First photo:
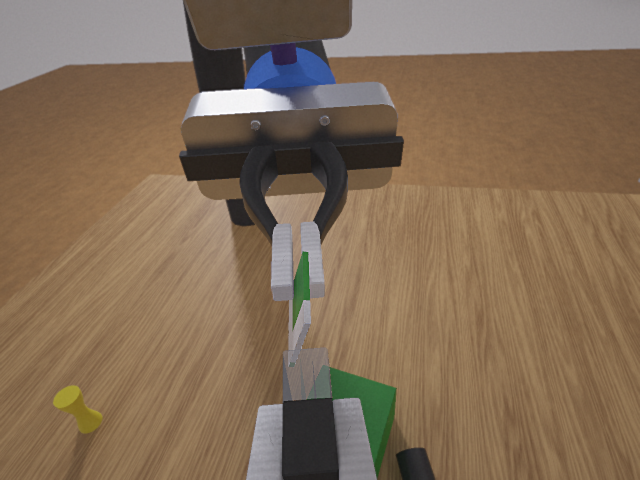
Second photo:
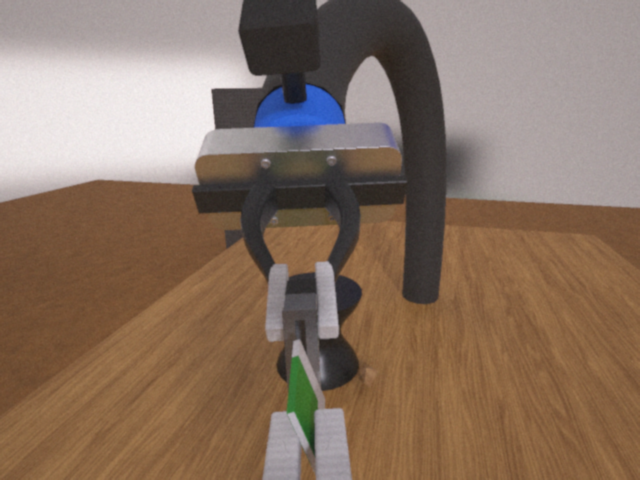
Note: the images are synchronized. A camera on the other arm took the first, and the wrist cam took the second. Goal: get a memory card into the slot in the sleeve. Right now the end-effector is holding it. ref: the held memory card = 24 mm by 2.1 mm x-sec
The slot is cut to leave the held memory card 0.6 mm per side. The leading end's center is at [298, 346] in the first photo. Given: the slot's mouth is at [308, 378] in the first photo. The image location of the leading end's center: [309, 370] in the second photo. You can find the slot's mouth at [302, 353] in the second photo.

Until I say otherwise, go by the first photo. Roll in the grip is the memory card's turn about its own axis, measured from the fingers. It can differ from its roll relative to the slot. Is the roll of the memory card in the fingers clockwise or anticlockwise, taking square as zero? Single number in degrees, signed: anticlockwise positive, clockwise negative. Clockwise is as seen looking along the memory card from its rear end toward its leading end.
17

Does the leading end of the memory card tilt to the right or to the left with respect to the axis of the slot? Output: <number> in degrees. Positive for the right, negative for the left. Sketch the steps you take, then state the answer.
Leading end at [298, 346]
30 mm back along its center line: [298, 278]
If it were straight, that would be at [296, 275]
The difference has a component of 1.4 px to the right
At about 2.7 px/mm, that's 1.4 / 2.7 = 0.5 mm
Its rear end leans asin(0.5 / 30) = 1° that way, so its leading end points to the left
Answer: -1

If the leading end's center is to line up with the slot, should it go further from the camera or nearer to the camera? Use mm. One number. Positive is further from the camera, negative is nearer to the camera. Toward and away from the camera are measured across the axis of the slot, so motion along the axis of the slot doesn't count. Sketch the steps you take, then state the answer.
The first photo: leading end at [298, 346], slot at [308, 378]
The second photo: leading end at [309, 370], slot at [302, 353]
Let g be the gap along the axis, d the offset away from the first photo's camera, and s the offset to the right in the first photo
s ≈ -2.7 mm
In the first photo it looks 9.7 mm out along the axis: 0.89 g - 0.46 d - 0.01 s = 9.7
In the second photo it looks 5.2 mm out along the axis: 0.51 g + 0.85 d + 0.12 s = 5.2
Solving: g = 10.9 mm, d = 0.0 mm
Answer: 0.0

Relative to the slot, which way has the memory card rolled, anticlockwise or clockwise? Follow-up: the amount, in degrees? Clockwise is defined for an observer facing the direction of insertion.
17 degrees anticlockwise

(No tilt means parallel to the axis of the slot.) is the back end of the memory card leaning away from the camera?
yes
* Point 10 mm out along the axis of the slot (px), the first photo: [307, 348]
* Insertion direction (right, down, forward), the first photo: [0.07, 0.69, -0.72]
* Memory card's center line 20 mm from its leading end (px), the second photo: [308, 414]
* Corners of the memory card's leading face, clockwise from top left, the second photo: [293, 340], [299, 338], [324, 398], [318, 399]
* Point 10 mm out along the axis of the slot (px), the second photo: [301, 369]
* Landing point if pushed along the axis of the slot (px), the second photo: [309, 352]
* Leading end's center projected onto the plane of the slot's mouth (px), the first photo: [299, 379]

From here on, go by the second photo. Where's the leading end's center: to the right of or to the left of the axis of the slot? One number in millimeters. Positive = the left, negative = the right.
-2.7
